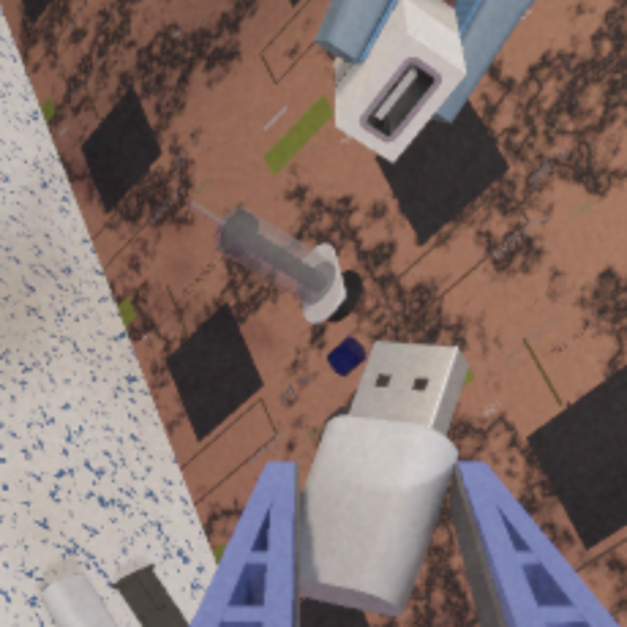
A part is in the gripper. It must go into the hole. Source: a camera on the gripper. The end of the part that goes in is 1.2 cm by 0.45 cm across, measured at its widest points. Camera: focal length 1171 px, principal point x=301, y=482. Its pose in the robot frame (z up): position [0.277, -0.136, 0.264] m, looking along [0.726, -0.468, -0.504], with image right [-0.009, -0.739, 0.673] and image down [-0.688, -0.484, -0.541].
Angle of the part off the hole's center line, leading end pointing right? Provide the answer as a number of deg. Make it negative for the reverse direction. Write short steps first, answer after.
Leading end at x=421, y=352
30 mm back along its center line: x=347, y=568
If it were straight, that would be at x=439, y=528
The difference has a component of 99.2 px left
At about 8.72 px/mm, that's 99.2 / 8.72 = 11.4 mm
Its rear end leans asin(11.4 / 30) = 22° that way, so its leading end points right
Final answer: +22
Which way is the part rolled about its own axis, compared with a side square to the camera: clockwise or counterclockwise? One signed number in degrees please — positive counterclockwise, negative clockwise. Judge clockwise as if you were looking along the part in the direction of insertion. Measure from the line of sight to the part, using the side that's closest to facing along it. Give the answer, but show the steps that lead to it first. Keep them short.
Across its leading end, its midline runs from x=380, y=348 to x=464, y=355
Square to the camera, that would run from x=377, y=337 to x=466, y=367
So it's rolled about 31° counterclockwise
Final answer: +31
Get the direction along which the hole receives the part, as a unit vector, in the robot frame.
[1.00, 0.02, 0.05]
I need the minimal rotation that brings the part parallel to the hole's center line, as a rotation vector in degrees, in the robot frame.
[-1, 31, -2]
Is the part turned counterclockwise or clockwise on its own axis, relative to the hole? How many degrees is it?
Clockwise, 32°
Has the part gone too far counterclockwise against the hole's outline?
No
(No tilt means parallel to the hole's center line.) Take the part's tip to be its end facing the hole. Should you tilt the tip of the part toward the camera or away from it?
away
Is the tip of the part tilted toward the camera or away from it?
toward
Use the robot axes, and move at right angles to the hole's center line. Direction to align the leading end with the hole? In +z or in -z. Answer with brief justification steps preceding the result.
Move right ≈ 0.4 mm, along [-0.02, -0.63, 0.78]
Move away from the camera ≈ -0.6 mm, along [0.05, -0.78, -0.63]
z: 0.4 × 0.78 + -0.6 × -0.63 = 0.7 mm
Final answer: +z
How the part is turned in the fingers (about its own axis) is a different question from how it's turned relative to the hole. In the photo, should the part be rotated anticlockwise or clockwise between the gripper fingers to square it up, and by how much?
It should be rotated 28° clockwise between the fingers.
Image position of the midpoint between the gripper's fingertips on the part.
x=375, y=486
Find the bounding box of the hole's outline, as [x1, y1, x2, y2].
[364, 61, 437, 137]
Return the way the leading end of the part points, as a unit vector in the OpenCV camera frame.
[0.33, -0.90, 0.29]
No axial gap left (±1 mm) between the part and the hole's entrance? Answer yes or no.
No
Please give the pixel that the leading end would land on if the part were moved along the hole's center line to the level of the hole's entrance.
x=397, y=104
